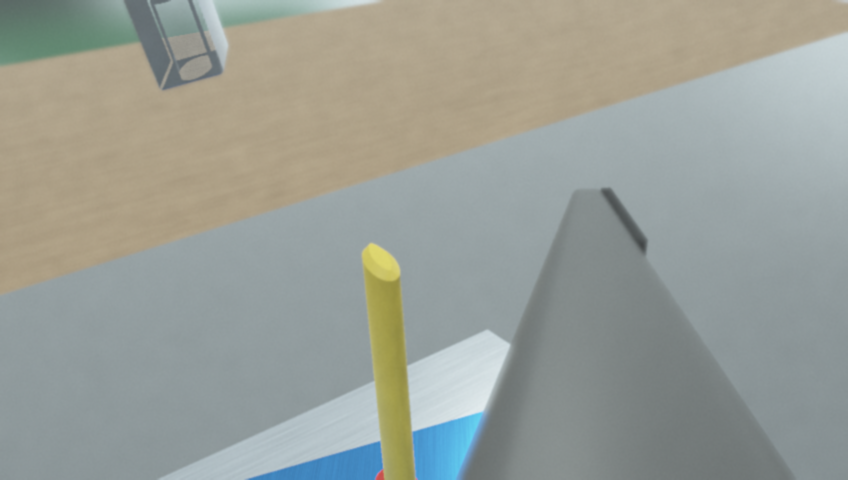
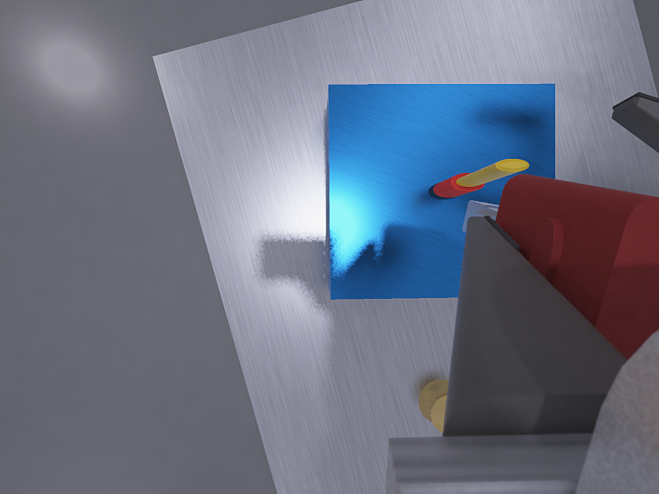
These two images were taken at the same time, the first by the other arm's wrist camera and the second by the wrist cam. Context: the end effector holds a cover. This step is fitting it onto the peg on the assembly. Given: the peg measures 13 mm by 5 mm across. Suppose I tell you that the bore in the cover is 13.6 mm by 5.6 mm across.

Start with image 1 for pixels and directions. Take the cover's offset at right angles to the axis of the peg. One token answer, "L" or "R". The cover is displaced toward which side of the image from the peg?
L
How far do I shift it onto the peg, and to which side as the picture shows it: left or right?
24.5 mm to the right
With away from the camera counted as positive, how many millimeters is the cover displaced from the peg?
16.0 mm
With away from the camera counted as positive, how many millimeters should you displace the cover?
-16.0 mm
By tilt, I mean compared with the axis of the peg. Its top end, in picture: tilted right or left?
left
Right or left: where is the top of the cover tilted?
left
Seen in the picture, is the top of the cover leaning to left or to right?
left
